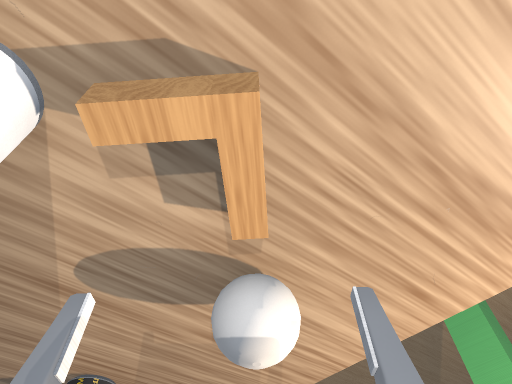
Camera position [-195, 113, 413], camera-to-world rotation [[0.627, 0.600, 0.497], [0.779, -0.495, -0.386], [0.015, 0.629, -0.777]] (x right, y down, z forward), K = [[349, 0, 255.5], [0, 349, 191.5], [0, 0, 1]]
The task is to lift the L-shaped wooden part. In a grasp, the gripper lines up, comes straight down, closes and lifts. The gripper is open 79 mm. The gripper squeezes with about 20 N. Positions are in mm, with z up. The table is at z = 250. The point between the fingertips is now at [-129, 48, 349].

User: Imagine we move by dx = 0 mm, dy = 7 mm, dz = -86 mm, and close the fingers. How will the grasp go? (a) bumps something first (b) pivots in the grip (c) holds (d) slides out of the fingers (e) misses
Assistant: c
